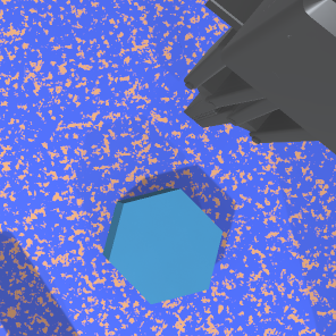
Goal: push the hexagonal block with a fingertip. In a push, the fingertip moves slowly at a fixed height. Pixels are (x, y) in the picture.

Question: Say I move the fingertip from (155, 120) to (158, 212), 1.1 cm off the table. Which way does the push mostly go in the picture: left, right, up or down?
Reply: down

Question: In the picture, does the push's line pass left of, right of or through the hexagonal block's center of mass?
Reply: Through it

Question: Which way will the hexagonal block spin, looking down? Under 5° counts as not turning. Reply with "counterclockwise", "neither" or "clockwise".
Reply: neither
